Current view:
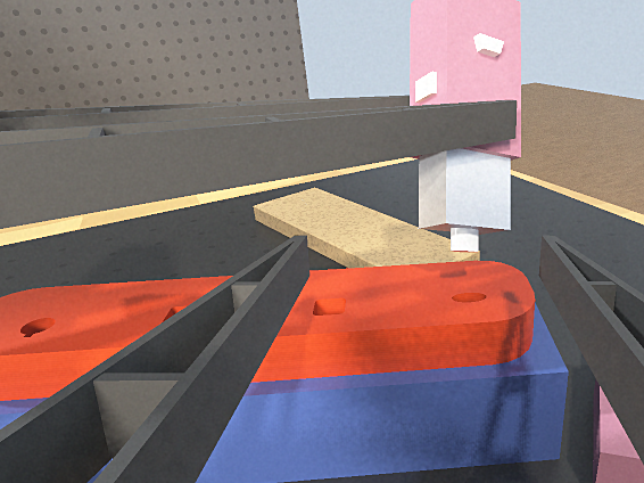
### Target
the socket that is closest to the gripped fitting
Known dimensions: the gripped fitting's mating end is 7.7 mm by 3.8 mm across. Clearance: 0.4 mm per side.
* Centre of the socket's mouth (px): (469, 297)
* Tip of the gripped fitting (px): (464, 251)
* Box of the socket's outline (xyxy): [451, 292, 486, 302]
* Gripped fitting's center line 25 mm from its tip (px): (464, 147)
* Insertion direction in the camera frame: [0.03, 0.89, 0.46]
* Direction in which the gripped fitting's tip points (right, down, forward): [-0.01, 1.00, -0.06]
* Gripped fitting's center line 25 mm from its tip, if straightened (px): (464, 146)
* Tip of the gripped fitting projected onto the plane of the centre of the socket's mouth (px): (464, 295)
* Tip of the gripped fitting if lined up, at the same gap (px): (469, 253)
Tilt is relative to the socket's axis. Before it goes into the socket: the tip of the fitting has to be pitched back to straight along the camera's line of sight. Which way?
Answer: Away from the lens
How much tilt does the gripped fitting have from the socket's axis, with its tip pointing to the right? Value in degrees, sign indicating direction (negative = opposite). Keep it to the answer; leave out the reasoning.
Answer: 0
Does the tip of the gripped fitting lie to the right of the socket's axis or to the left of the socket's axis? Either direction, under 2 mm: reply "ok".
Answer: ok
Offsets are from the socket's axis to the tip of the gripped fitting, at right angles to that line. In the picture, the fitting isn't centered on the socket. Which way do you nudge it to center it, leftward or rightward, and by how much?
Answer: Rightward, 1.1 mm
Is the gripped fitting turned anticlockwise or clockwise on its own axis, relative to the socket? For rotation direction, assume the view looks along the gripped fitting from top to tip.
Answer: Anticlockwise
